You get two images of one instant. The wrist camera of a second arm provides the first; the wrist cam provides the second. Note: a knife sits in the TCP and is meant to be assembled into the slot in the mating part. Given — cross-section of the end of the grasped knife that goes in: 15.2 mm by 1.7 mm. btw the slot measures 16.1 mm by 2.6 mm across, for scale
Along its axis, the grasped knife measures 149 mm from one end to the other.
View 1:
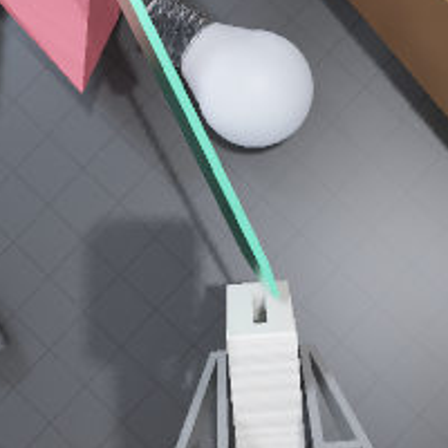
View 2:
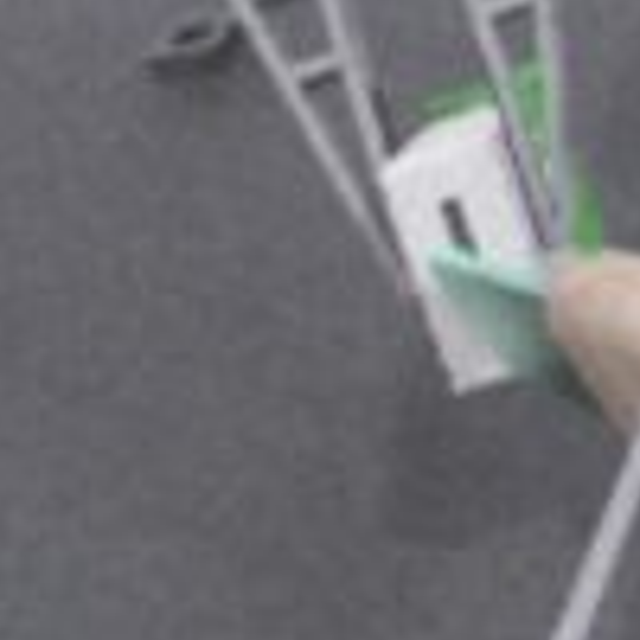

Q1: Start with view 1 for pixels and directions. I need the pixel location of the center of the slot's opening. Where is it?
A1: (259, 306)

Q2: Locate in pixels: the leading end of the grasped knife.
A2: (271, 292)

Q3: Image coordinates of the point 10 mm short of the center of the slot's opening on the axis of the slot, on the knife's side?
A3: (255, 257)

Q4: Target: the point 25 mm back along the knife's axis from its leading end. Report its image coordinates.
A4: (216, 179)

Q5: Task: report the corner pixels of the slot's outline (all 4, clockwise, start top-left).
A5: (251, 291), (264, 290), (267, 322), (253, 323)

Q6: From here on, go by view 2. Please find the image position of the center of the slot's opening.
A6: (471, 266)

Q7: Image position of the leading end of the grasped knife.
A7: (455, 300)

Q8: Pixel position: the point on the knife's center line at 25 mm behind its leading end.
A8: (512, 323)

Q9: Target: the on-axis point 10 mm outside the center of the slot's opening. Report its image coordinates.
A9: (460, 284)

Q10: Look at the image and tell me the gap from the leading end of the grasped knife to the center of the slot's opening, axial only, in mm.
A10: 2

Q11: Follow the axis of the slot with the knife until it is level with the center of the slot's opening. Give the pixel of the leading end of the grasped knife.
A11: (457, 298)

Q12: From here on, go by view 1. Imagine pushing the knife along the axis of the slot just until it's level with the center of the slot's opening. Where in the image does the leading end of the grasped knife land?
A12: (272, 299)

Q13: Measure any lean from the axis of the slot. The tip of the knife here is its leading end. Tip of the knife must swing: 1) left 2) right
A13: 1

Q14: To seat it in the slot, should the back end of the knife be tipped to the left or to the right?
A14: right

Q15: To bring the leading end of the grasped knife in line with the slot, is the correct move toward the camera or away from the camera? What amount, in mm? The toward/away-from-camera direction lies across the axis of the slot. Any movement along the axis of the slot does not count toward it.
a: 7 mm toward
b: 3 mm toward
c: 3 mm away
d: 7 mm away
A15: b

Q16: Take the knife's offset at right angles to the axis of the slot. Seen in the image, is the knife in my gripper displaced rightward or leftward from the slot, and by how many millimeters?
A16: Rightward, 3 mm

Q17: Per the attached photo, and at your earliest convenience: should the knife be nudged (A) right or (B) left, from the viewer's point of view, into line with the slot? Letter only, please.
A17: B

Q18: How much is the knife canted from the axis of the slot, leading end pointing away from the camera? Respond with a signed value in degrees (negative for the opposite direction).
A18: -1

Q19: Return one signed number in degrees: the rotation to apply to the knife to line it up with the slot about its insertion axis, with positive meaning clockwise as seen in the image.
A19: 15

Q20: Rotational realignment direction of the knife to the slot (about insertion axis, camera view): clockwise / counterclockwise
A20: clockwise

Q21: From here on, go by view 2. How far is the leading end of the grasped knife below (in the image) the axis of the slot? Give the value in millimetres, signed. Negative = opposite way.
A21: 4

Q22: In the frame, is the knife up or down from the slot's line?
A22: It's down from the line in the frame.
